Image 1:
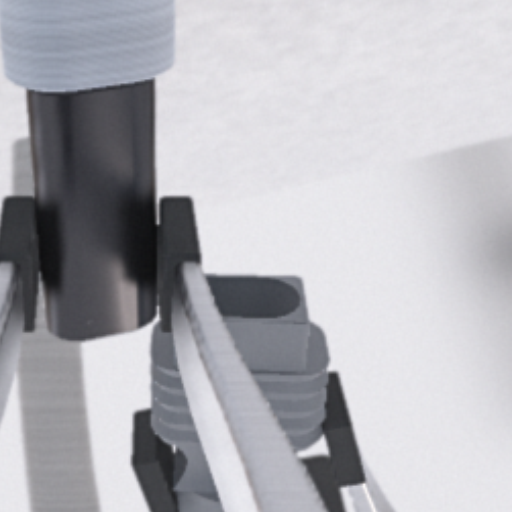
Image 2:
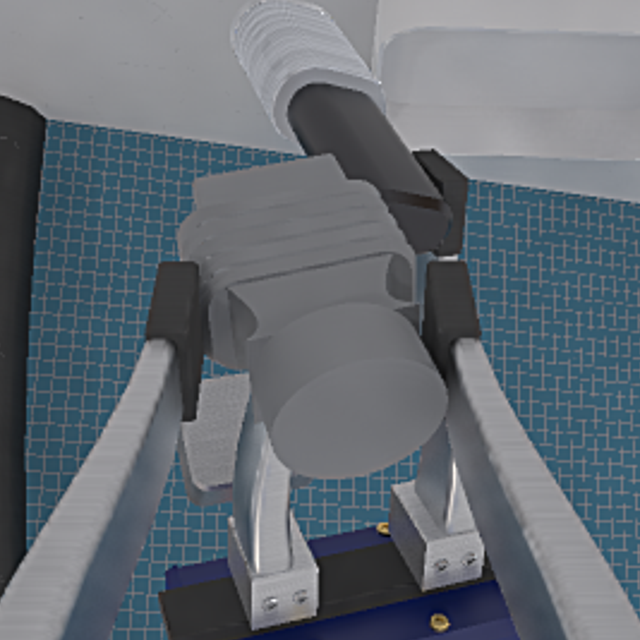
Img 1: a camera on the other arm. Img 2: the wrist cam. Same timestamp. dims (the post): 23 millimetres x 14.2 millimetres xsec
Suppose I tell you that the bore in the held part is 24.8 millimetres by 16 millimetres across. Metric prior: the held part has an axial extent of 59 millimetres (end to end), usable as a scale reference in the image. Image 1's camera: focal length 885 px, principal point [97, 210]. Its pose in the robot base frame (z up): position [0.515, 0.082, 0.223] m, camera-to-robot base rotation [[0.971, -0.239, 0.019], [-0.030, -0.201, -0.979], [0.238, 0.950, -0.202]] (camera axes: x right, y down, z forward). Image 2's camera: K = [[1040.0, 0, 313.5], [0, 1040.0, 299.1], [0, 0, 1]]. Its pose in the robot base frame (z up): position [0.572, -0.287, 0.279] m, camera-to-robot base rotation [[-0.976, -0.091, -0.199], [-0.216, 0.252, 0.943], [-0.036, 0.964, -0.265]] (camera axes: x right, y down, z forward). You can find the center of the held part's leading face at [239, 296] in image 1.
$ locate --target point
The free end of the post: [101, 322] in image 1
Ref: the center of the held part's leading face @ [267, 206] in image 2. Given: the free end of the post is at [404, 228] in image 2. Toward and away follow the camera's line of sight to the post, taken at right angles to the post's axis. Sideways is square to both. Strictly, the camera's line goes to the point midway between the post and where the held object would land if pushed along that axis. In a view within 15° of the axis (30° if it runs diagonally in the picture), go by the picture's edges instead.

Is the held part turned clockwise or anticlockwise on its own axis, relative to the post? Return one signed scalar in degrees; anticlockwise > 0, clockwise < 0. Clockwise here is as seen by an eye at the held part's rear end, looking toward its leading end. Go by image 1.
24
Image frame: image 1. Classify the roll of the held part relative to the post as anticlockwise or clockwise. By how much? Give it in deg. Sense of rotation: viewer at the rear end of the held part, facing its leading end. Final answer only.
24° anticlockwise
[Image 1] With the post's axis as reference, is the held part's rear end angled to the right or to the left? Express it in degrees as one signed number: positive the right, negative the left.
0
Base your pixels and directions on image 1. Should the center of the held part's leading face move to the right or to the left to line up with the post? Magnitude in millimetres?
28 mm left
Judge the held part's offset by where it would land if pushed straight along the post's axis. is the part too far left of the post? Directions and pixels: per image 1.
no
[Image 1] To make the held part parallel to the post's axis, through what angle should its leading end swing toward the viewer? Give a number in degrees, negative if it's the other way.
1
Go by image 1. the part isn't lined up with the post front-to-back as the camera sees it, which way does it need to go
forward, toward the camera
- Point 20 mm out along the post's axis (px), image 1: [105, 400]
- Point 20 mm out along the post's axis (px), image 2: [440, 285]
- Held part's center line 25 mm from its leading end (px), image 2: [300, 283]
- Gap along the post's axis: 0 mm
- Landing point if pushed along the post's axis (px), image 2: [266, 205]
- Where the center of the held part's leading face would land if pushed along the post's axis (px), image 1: [239, 294]
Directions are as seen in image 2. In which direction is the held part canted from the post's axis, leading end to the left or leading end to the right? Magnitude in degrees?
1° right
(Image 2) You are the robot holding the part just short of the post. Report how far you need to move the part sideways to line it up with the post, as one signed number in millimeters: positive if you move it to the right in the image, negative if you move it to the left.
+21 mm
